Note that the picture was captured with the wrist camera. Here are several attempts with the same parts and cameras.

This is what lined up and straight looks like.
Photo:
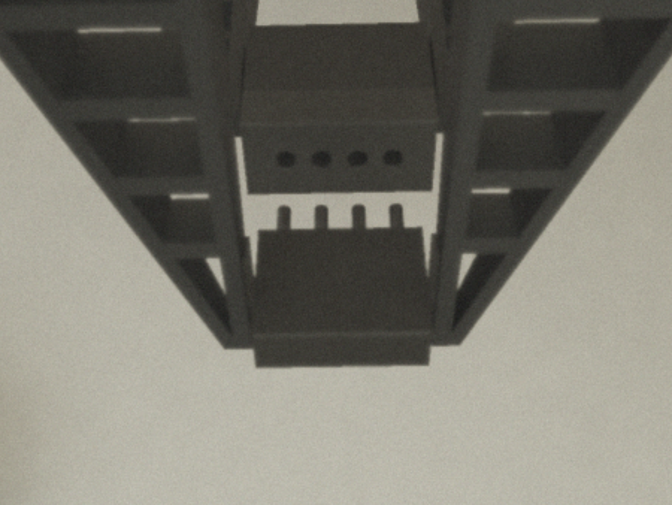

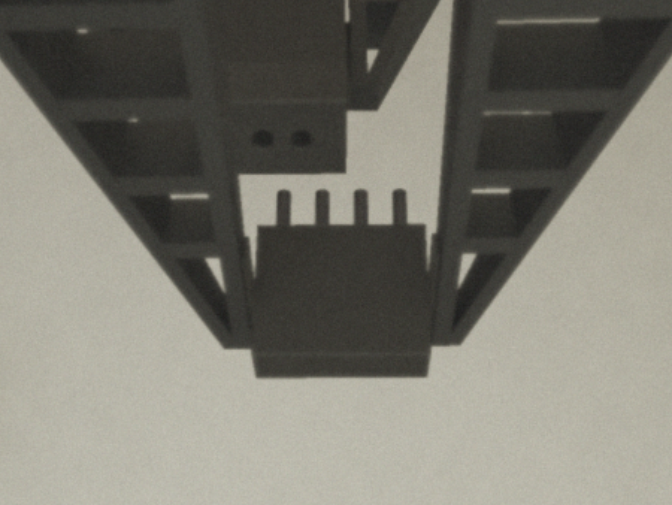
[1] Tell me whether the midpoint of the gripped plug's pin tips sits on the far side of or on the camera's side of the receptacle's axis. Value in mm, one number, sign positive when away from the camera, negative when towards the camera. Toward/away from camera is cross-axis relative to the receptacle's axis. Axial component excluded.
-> +2.2
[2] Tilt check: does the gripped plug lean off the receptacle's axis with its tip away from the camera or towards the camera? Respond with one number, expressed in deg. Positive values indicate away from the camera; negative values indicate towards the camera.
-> -9
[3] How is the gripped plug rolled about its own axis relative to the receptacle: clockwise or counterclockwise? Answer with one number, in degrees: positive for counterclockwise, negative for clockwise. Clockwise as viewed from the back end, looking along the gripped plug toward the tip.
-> +1
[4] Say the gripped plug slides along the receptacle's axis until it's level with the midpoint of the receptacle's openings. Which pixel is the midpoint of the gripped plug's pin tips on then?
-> (341, 157)

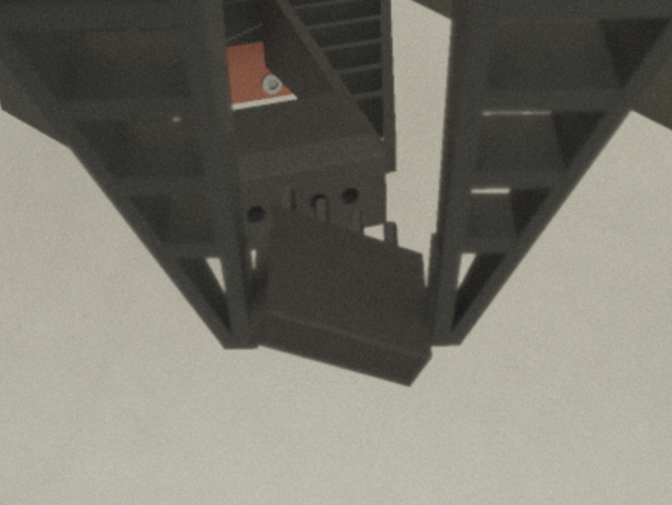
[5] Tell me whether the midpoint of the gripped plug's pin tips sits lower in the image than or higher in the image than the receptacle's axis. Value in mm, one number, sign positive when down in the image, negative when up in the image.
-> -7.8
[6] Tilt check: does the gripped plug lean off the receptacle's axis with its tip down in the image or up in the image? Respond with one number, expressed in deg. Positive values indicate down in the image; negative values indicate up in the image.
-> -12
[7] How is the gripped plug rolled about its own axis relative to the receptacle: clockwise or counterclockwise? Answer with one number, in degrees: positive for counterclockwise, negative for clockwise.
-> -24
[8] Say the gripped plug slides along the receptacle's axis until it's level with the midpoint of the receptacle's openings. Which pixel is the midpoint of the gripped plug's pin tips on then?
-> (304, 157)

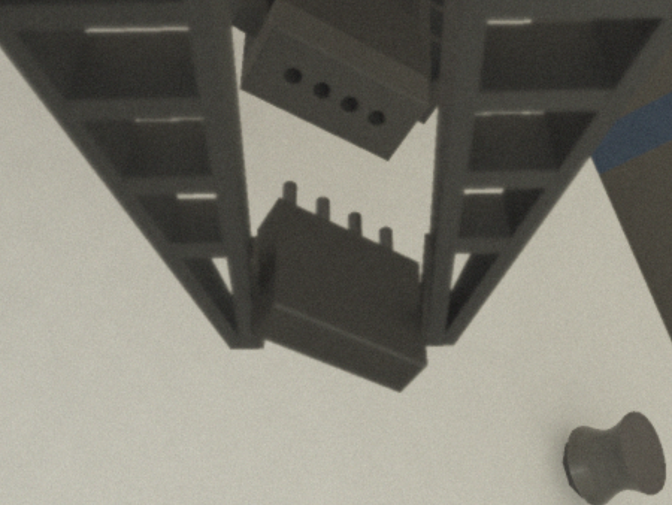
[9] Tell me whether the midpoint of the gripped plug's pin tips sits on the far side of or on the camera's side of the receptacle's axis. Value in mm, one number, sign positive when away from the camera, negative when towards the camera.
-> -2.3
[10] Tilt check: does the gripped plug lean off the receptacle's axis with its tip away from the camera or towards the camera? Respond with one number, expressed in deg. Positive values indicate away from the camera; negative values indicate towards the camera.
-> 0
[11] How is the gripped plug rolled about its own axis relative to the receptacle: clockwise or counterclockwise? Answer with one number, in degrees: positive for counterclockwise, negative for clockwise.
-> -1
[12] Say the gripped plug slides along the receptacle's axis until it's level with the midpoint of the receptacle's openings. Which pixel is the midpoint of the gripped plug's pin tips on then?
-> (337, 85)

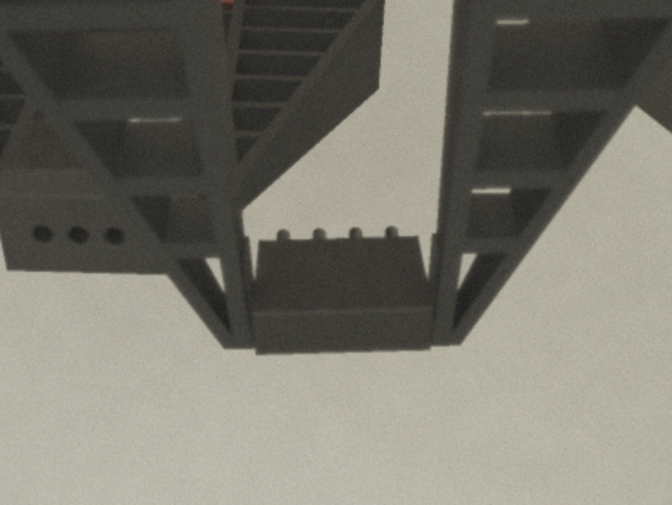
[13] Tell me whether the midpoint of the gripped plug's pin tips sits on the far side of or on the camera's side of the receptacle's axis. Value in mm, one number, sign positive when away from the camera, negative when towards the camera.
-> -7.9
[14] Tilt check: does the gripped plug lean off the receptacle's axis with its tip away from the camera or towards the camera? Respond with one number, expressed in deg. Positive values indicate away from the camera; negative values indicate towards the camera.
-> +2
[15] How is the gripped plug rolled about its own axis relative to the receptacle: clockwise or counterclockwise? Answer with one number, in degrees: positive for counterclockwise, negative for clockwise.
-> +3
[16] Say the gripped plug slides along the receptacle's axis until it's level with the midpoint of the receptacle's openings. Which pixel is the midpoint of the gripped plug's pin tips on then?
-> (337, 232)

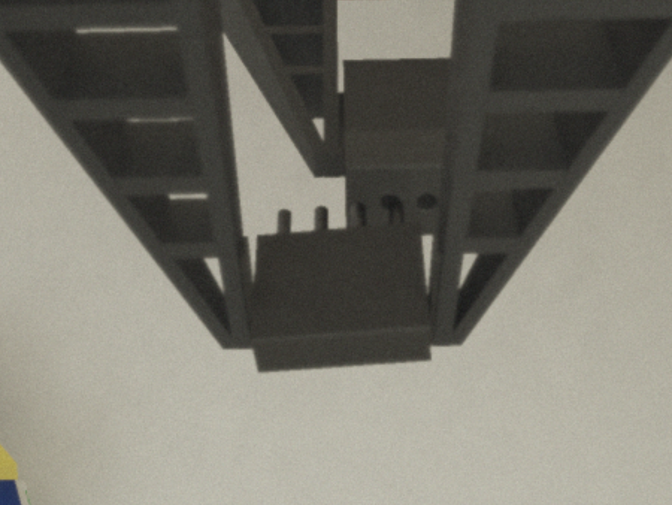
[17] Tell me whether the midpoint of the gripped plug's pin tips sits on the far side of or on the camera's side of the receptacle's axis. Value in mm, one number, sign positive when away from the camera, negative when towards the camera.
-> -2.0
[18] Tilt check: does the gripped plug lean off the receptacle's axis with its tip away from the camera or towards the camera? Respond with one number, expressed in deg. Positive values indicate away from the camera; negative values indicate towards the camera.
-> 0
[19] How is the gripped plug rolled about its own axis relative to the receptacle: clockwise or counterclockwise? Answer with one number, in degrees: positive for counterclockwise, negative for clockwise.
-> +5
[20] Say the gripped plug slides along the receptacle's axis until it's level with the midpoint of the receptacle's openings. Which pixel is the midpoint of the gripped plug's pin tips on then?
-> (339, 200)

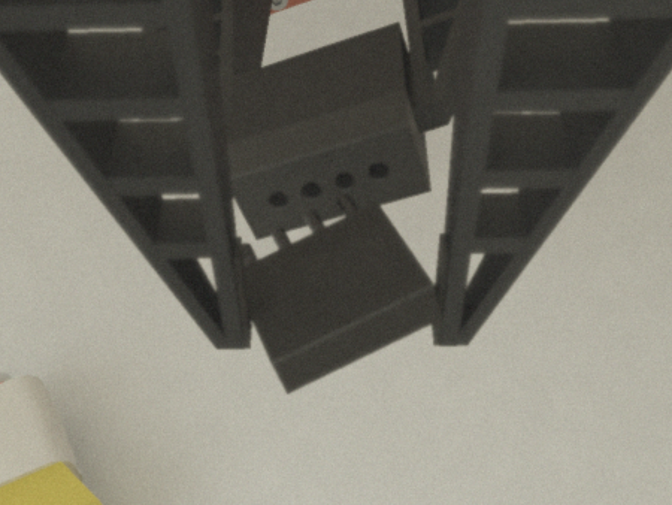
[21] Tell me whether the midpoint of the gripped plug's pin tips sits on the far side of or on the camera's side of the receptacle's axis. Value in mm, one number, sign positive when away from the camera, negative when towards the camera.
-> -0.5
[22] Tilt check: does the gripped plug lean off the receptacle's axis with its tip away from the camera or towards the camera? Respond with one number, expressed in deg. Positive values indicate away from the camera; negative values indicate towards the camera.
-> +7
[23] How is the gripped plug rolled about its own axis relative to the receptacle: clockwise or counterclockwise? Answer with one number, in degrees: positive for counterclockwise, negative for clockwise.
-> -2
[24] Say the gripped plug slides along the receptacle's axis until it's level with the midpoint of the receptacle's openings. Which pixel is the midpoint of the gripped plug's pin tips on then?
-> (295, 183)

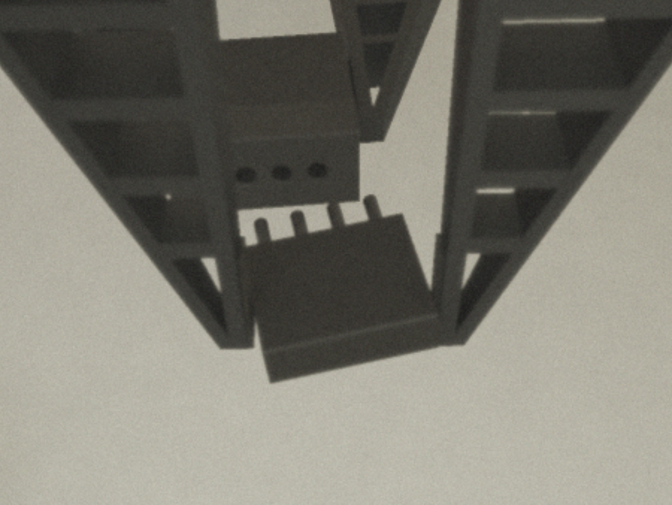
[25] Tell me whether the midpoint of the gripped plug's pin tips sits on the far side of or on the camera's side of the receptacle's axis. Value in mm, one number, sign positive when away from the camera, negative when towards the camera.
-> -0.2
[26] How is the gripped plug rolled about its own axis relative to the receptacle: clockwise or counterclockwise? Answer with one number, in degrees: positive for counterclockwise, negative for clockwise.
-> +5
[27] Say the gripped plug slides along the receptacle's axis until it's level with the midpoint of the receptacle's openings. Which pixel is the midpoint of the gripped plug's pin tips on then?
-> (310, 169)
